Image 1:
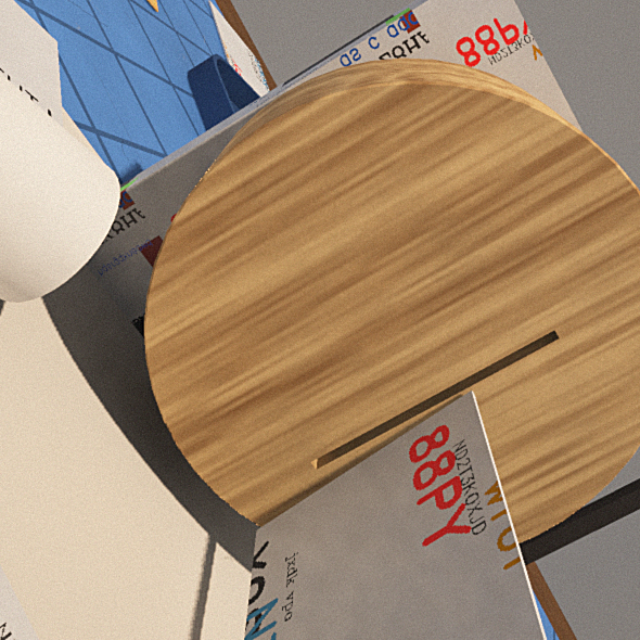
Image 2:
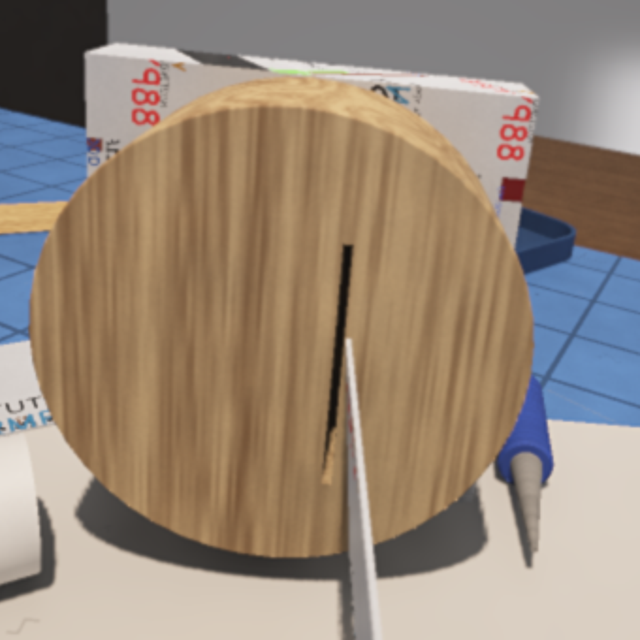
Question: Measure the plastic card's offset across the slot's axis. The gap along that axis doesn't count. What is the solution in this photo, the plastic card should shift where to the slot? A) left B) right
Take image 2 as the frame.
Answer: A
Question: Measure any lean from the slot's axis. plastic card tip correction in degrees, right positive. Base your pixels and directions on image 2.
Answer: 5
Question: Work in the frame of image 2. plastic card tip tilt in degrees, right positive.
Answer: -5
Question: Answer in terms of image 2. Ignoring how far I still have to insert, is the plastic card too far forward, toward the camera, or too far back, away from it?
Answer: It's too far back.
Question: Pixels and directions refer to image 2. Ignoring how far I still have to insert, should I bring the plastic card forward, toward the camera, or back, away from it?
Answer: I should bring it forward.
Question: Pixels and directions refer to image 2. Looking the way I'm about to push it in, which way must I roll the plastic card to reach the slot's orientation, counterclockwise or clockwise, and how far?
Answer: Clockwise, 6°.
